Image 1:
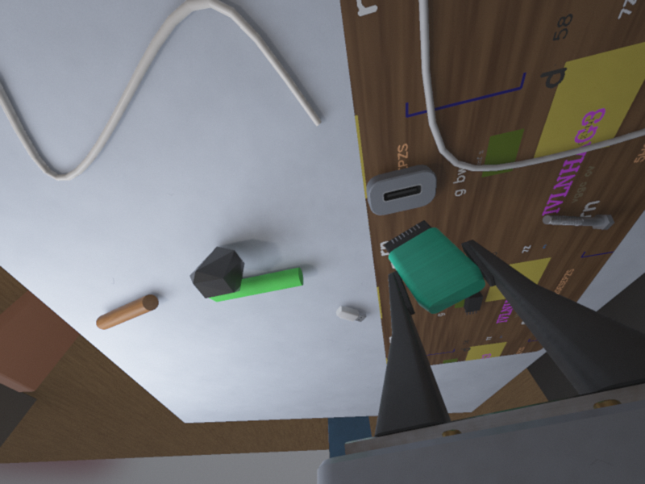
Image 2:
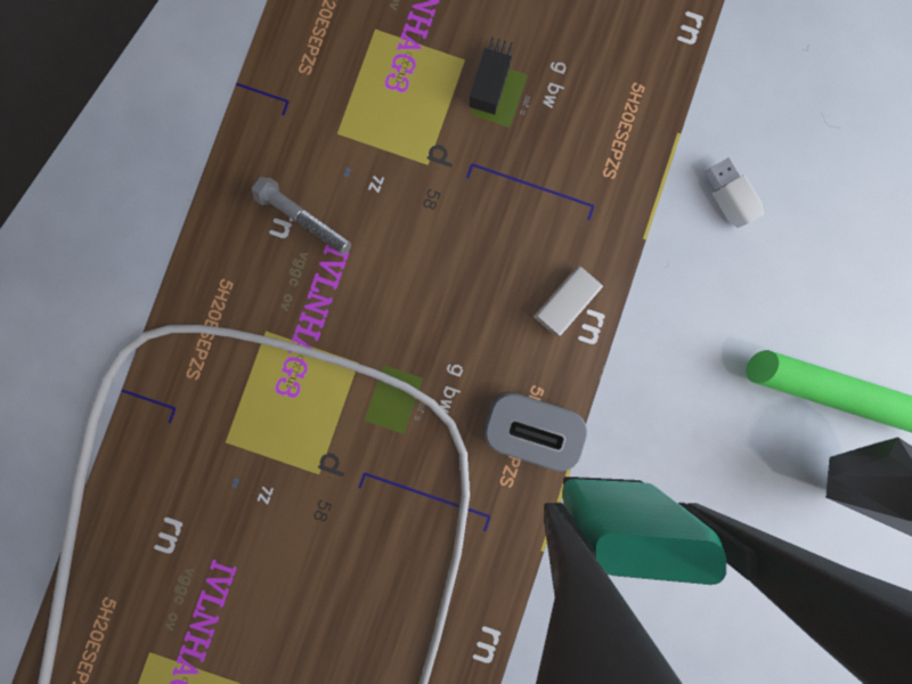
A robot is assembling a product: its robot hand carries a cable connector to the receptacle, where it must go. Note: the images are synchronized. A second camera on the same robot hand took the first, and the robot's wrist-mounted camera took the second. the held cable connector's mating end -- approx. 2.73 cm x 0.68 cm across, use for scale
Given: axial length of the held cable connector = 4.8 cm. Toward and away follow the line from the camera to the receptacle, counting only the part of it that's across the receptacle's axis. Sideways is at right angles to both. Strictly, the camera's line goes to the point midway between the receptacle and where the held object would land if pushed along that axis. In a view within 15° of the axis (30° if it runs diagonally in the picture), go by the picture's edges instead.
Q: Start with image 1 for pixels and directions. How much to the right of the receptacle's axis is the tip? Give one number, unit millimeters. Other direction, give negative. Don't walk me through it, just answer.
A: -11
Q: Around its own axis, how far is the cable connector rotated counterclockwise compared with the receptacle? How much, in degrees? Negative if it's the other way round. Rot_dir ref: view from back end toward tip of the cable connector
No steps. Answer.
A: 18
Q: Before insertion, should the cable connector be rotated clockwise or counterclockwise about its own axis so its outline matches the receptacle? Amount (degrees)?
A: 18° clockwise
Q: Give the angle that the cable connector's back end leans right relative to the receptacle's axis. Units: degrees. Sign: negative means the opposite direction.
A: 10
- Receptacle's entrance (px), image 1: (402,193)
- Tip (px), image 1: (405,235)
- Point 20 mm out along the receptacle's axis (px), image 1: (410,207)
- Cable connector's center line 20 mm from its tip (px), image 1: (423,257)
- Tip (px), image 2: (602,487)
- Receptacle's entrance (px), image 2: (536,435)
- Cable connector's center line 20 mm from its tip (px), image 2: (620,509)
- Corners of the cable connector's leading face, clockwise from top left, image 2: (562,475), (643,479), (644,500), (563,495)
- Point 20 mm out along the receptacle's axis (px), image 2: (547,446)
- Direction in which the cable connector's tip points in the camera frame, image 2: [0.16, 0.09, 0.98]
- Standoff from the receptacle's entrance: 51 mm
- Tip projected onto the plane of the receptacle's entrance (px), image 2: (558,447)
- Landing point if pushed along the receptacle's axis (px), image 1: (385,194)
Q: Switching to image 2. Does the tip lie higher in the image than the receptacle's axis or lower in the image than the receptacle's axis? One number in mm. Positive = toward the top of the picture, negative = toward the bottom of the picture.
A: -6
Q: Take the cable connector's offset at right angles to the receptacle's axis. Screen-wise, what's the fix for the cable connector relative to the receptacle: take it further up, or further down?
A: Take it further up on the screen.
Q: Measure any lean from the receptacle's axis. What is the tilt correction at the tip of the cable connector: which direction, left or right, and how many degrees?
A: Left, 10°
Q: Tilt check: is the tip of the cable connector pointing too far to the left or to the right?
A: right
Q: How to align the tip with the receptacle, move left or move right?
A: Left
